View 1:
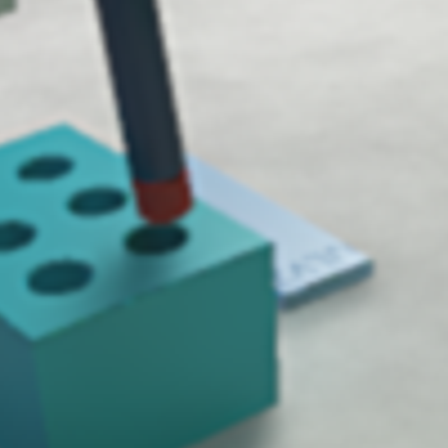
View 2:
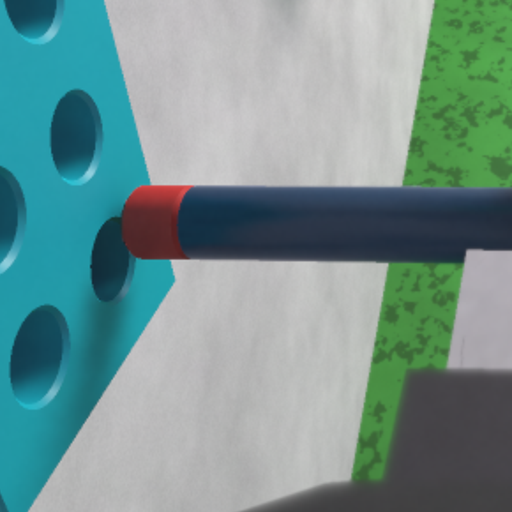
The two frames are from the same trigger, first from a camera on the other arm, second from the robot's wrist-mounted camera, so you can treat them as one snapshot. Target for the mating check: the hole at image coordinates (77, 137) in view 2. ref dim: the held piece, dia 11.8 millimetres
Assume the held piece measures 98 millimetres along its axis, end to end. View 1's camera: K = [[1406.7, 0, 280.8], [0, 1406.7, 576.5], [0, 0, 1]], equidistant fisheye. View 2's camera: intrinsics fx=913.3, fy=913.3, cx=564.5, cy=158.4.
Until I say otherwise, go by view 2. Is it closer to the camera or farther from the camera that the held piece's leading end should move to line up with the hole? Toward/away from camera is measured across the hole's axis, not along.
closer
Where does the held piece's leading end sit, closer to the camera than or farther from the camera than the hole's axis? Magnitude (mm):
farther, 14.1 mm
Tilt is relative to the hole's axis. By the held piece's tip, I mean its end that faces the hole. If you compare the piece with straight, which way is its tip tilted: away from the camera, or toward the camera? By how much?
Away from the camera, 6 degrees
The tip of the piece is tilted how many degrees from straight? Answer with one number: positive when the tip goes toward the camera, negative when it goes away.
-6°
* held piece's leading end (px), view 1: x=166, y=212
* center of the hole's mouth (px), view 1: x=96, y=201
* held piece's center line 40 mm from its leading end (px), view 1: x=130, y=27
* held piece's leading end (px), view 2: x=138, y=221
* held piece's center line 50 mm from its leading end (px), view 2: x=445, y=225
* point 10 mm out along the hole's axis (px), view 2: x=146, y=138
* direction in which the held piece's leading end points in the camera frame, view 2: [-0.99, 0.00, 0.11]
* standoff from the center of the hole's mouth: 2.3 mm
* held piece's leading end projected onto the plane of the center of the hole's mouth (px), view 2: x=123, y=221
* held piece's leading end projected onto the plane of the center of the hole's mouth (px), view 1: x=167, y=222
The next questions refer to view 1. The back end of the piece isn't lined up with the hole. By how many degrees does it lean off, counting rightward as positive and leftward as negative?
-6°
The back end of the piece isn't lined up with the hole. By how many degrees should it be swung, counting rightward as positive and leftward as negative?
+6°
